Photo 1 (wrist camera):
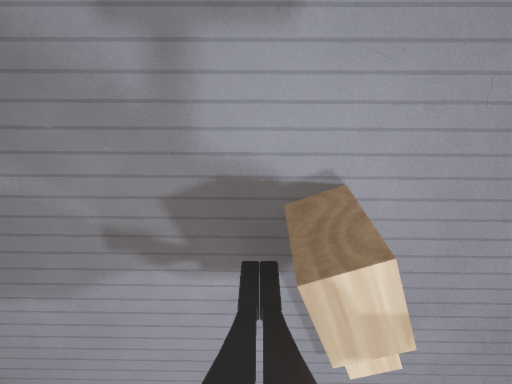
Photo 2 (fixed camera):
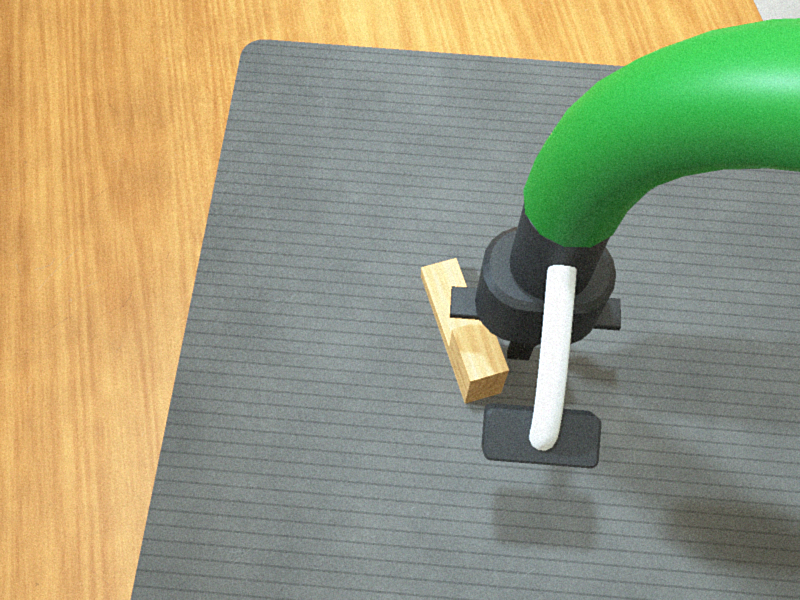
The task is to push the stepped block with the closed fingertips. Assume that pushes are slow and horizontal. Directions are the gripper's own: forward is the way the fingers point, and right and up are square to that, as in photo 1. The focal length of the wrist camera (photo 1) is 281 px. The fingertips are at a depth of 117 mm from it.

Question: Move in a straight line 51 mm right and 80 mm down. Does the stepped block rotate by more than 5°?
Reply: No
